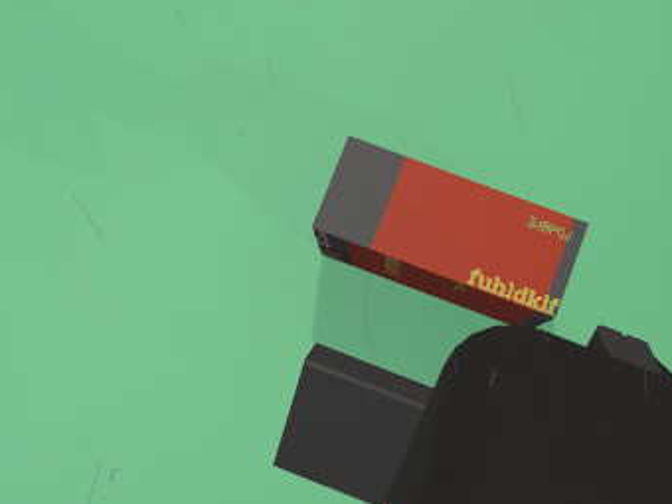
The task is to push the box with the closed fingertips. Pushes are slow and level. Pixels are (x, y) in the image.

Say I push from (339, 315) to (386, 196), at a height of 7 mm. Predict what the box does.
It slides, and turns clockwise by about 35° (seen from above).
